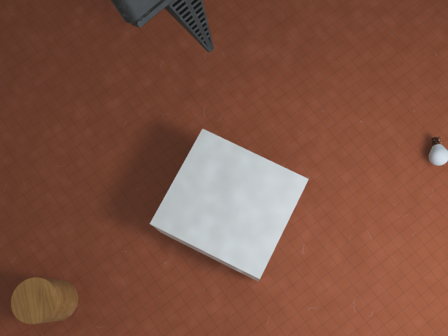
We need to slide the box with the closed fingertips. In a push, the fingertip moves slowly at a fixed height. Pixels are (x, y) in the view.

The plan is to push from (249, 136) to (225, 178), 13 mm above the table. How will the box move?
It slides, and turns counterclockwise by about 15° (seen from above).

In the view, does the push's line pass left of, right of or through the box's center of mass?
Left of it

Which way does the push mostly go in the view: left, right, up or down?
down
